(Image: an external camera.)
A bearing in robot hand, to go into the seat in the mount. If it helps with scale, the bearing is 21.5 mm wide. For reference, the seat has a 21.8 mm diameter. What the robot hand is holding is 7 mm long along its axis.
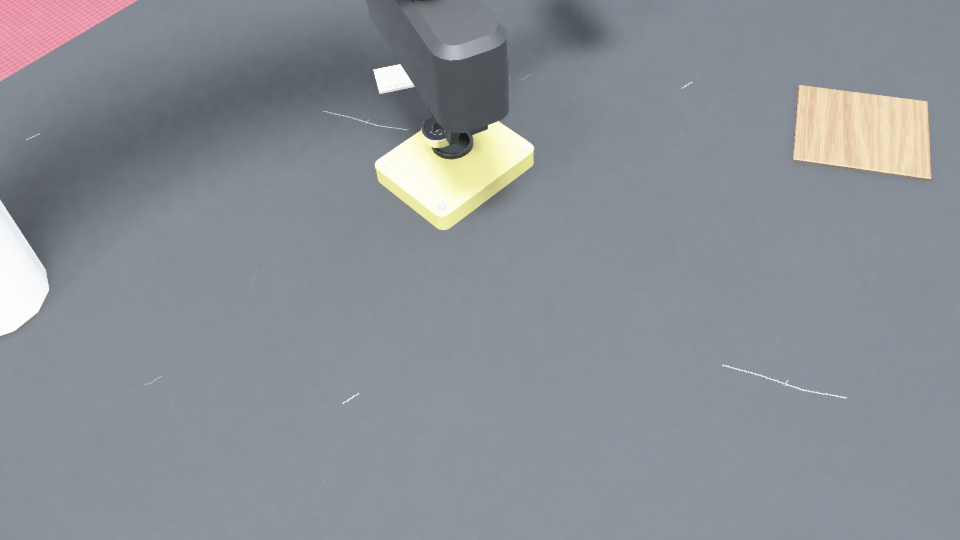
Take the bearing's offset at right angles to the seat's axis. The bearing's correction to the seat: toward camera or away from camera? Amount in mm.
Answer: Away from camera, 3 mm.

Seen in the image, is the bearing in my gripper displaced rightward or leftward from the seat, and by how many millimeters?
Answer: Leftward, 7 mm

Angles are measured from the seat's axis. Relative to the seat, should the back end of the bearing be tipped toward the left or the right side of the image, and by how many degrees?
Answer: Toward the right side, 6 degrees

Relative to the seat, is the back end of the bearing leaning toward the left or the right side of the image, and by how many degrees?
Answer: Toward the left side, 6 degrees

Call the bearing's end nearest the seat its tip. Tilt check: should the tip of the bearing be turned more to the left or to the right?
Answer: left

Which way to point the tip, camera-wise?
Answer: Toward the camera.
